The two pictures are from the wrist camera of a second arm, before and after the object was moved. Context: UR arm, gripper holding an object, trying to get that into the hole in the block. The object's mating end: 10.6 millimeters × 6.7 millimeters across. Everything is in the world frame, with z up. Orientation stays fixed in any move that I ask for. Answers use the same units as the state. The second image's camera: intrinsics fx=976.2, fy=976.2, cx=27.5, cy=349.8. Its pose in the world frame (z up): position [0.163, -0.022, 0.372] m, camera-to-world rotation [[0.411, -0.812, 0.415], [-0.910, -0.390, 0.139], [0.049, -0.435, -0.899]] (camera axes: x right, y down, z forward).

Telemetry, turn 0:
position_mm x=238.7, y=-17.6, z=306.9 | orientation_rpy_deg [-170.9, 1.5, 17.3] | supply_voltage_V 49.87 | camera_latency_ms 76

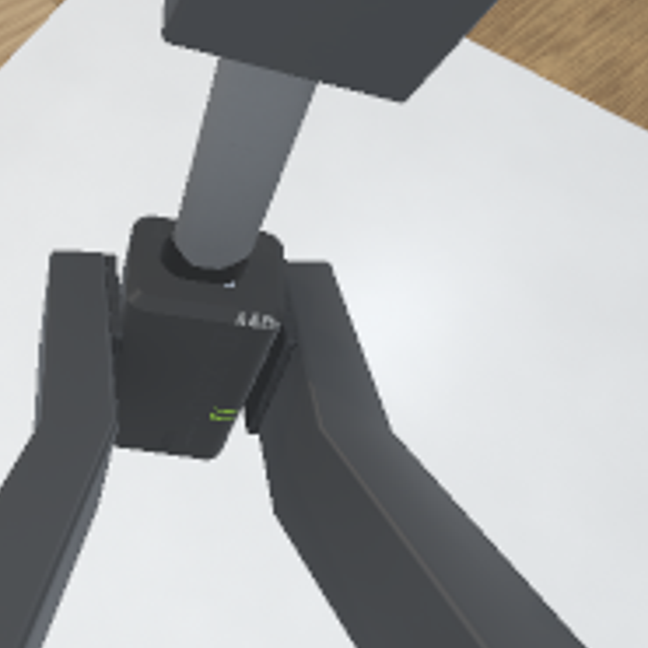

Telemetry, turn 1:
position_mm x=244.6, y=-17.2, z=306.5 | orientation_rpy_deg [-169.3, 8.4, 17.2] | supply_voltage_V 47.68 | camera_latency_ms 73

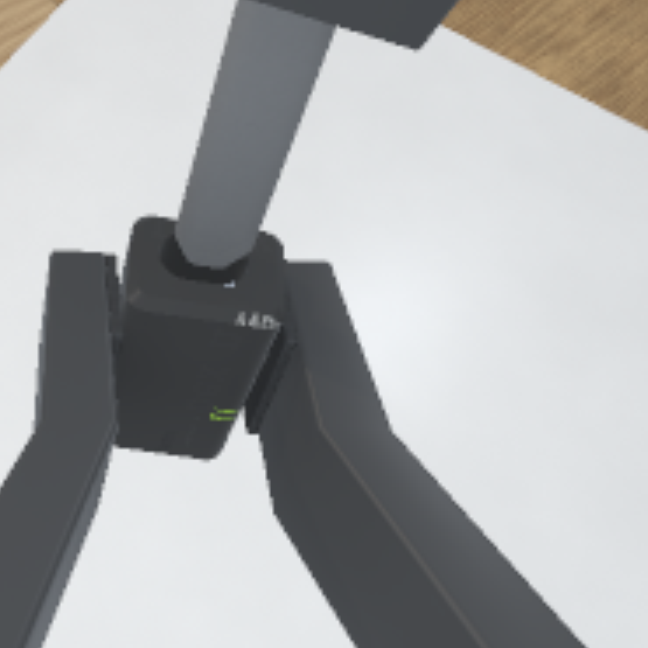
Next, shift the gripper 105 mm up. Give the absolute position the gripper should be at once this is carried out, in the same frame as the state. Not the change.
x=244.6, y=-17.2, z=411.5

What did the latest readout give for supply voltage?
47.68 V
